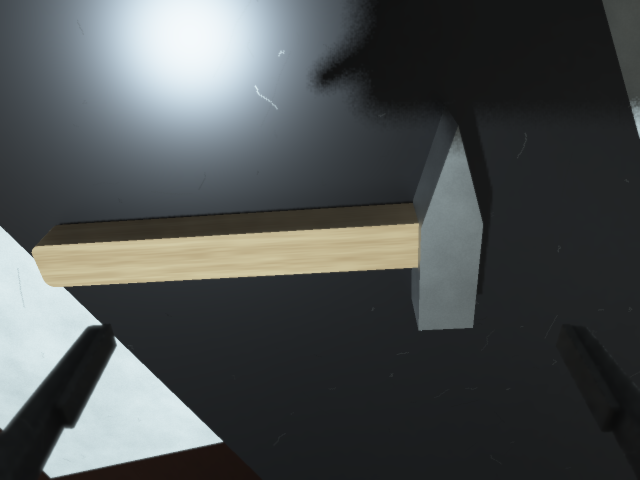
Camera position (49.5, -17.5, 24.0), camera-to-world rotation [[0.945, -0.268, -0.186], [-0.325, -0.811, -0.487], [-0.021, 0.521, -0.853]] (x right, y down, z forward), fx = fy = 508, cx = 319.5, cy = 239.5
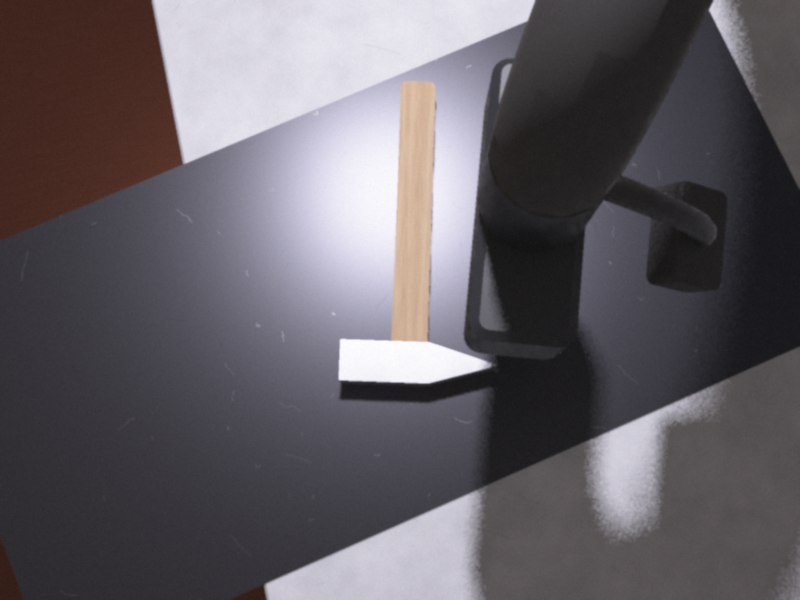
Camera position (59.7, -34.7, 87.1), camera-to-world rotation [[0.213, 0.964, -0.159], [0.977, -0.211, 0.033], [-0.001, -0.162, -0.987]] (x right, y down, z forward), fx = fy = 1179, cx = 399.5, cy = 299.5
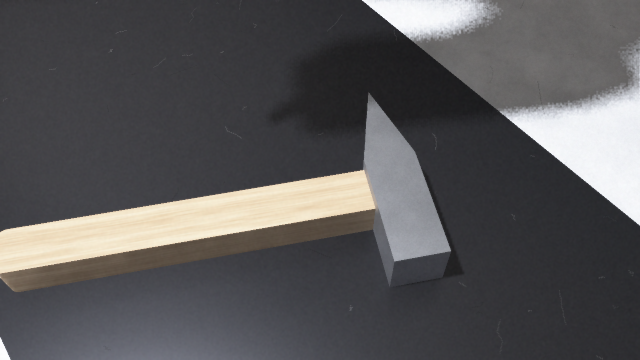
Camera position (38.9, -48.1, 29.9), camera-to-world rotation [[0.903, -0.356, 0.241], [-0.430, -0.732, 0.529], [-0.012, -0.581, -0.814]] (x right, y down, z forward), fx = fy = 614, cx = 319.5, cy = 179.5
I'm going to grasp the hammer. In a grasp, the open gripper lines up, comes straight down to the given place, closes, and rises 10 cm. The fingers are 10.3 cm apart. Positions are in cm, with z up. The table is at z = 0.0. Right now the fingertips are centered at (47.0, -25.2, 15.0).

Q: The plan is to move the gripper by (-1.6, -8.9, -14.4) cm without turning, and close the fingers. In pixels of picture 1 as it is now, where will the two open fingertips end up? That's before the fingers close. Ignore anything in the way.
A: (264, 281) and (446, 281)

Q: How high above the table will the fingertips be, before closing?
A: 0.6 cm

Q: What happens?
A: A finger hits the hammer on the way in.
